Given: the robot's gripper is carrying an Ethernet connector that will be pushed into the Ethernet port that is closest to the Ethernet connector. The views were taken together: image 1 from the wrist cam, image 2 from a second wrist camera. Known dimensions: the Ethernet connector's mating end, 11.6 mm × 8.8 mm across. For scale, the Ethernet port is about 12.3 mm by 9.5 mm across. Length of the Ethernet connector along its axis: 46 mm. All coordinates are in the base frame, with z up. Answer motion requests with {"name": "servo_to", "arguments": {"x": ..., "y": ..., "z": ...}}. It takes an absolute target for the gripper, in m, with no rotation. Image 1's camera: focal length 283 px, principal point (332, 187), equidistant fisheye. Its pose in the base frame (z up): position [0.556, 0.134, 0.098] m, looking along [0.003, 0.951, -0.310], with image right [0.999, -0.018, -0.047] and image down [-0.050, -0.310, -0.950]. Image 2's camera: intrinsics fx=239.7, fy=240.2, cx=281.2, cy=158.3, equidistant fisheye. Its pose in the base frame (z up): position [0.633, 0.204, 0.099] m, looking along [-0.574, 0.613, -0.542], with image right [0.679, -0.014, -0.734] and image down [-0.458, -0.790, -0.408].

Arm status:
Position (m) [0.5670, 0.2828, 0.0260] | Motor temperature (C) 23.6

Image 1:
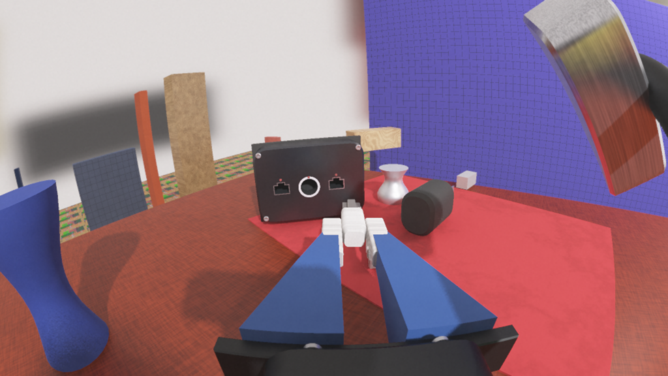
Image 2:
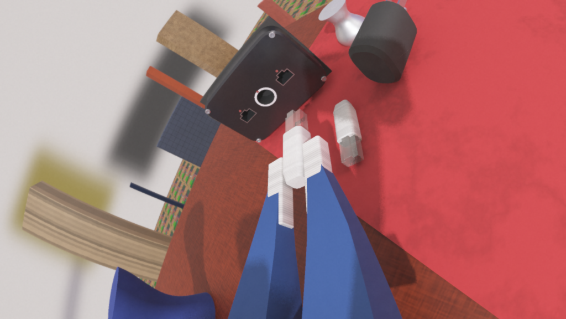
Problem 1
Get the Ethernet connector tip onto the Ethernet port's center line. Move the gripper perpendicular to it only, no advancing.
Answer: {"name": "servo_to", "arguments": {"x": 0.5668, "y": 0.2828, "z": 0.0257}}

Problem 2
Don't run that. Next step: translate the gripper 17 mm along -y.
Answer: {"name": "servo_to", "arguments": {"x": 0.5670, "y": 0.2658, "z": 0.0260}}
